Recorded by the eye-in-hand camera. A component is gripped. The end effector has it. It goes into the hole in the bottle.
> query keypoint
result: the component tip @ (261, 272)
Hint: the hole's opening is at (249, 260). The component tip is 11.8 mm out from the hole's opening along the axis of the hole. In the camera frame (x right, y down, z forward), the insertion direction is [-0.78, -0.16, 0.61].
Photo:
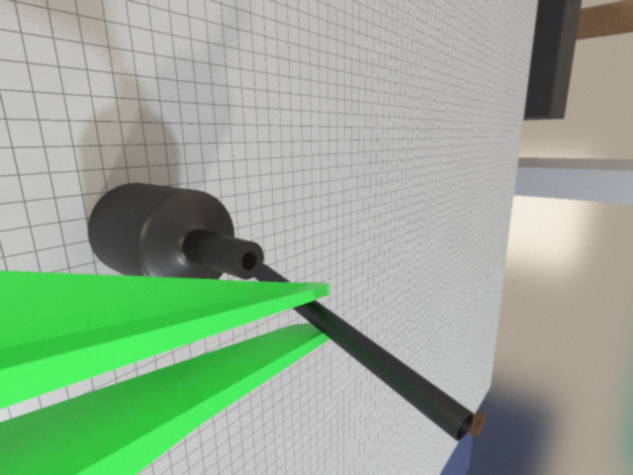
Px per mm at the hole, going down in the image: 2.9
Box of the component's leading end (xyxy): [253, 263, 269, 280]

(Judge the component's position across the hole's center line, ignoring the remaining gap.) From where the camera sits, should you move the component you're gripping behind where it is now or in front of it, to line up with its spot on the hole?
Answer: Behind

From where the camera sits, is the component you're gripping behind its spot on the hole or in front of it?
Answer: In front

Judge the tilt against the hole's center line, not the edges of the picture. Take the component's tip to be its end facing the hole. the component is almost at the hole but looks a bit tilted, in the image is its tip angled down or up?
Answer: its tip is angled up.
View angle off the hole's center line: 42.5 degrees
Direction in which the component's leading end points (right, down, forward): [-0.61, -0.31, 0.73]
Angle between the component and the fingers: 68.3 degrees

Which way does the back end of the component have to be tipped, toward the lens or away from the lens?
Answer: Away from the lens

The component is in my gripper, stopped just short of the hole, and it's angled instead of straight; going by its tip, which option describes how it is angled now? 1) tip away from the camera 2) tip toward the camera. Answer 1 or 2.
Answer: 1
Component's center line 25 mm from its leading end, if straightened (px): (323, 291)
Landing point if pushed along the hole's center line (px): (237, 264)

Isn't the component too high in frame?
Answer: No
